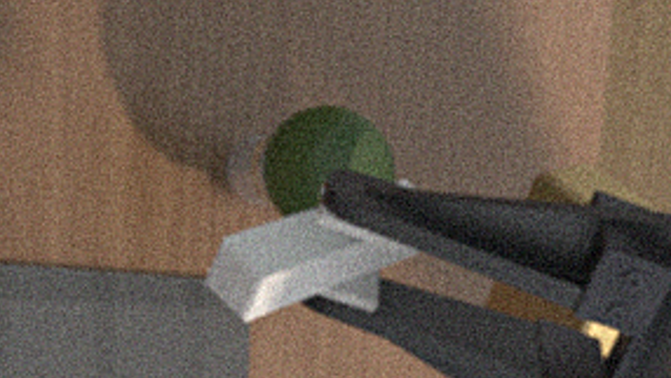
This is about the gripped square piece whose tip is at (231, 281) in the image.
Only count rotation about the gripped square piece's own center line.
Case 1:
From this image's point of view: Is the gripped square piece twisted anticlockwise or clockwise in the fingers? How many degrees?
clockwise, 9°
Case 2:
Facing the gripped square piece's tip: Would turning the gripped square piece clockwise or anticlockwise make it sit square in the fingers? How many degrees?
anticlockwise, 9°
